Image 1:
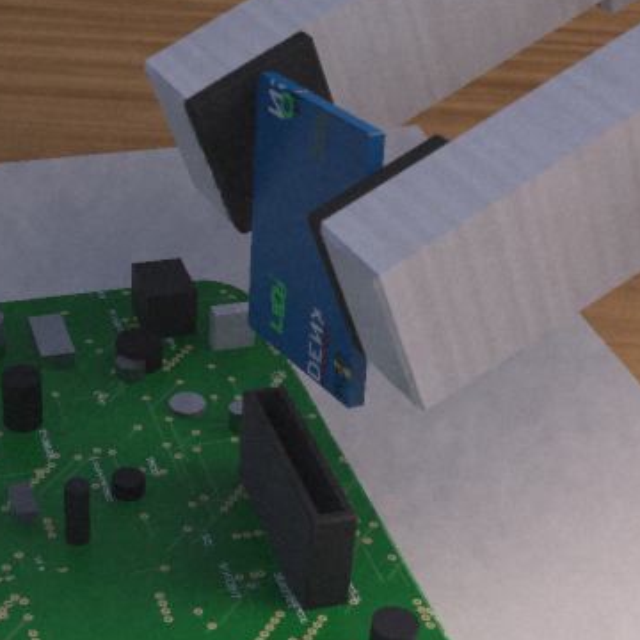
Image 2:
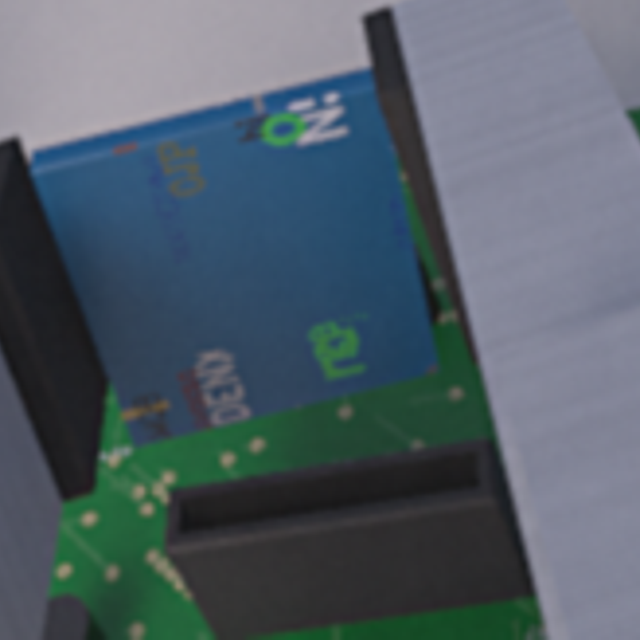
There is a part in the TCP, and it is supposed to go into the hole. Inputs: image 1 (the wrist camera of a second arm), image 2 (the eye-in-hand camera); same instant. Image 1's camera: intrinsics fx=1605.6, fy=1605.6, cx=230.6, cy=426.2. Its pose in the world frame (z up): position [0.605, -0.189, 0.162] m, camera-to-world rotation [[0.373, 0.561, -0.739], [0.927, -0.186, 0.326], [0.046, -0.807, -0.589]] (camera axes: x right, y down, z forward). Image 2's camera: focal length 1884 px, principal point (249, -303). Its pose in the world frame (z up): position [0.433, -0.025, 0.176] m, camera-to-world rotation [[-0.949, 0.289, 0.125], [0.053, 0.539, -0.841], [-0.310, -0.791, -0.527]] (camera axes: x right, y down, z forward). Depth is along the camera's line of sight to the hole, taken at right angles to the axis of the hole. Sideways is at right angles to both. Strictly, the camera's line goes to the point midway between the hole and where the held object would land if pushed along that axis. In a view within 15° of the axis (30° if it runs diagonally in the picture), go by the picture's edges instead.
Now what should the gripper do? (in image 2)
Tilt the part's top 6 deg left and 4 deg farther from the camera, pivoting on its leading end. Roll it 11 deg clockwise, as seen from its top. Then guide it straight in.
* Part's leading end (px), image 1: (303, 364)
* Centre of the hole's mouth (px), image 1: (298, 449)
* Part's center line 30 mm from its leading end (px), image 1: (317, 118)
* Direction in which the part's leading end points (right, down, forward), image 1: [-0.03, 0.88, 0.48]
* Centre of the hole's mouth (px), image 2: (326, 492)
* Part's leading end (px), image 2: (285, 399)
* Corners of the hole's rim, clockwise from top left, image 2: (180, 498), (476, 450), (479, 487), (177, 534)
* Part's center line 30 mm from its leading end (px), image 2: (209, 137)
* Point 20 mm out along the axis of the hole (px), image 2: (248, 339)
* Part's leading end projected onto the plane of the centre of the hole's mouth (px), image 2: (331, 490)
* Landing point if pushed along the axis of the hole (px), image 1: (295, 447)
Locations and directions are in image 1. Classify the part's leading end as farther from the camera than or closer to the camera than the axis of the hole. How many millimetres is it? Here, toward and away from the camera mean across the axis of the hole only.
0 mm
